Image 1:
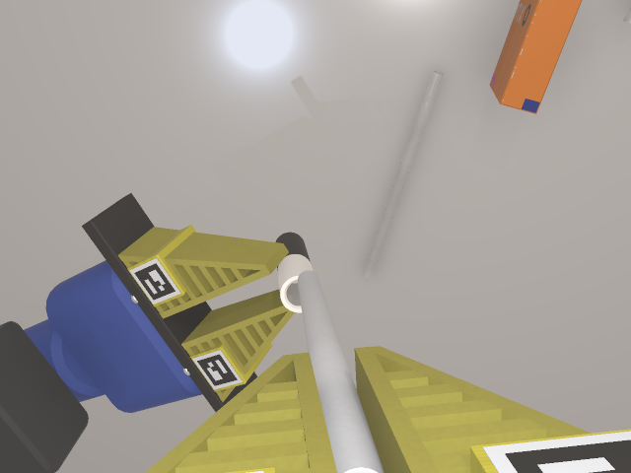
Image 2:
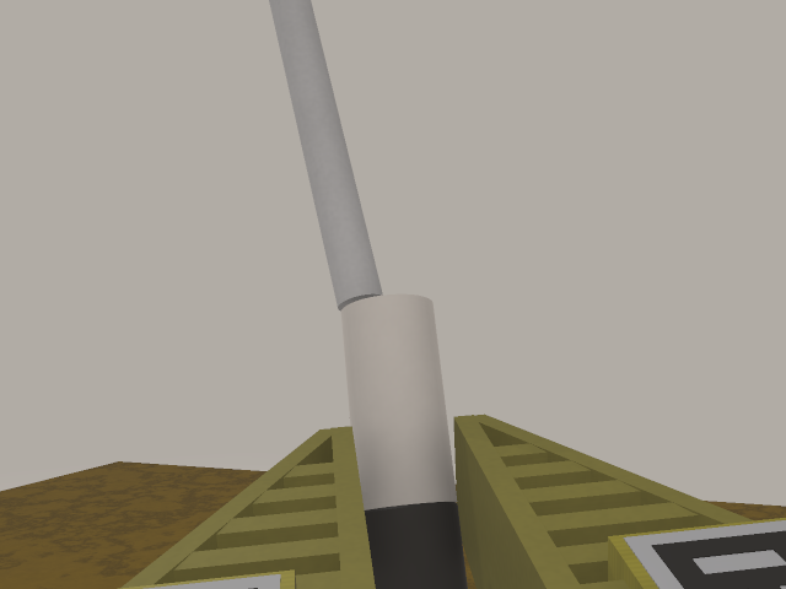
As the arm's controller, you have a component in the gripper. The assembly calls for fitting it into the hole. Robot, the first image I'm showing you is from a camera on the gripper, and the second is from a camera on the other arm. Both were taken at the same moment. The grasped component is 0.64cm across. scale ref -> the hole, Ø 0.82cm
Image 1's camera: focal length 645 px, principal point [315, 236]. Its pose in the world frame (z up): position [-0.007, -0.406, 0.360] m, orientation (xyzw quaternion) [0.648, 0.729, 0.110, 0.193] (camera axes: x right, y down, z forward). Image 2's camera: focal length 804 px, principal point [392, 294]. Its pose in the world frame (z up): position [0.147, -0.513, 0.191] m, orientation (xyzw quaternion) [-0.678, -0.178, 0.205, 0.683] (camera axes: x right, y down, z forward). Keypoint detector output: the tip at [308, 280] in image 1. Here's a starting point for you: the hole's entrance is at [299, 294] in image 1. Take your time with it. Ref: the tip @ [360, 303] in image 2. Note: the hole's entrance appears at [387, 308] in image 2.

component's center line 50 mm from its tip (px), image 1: [317, 320]
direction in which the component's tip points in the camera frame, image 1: [-0.05, -0.11, 0.99]
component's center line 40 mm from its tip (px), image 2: [303, 59]
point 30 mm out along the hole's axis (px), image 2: [366, 105]
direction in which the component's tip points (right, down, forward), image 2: [0.23, 0.92, -0.32]
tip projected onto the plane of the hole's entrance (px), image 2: [362, 320]
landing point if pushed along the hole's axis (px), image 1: [307, 278]

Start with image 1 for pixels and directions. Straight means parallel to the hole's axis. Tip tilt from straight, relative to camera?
8° away from the camera.

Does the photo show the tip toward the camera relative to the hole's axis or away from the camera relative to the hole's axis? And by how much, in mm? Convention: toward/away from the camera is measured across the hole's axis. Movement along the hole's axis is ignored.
toward, 4 mm

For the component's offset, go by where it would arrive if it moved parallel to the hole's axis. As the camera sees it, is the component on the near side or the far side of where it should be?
the near side
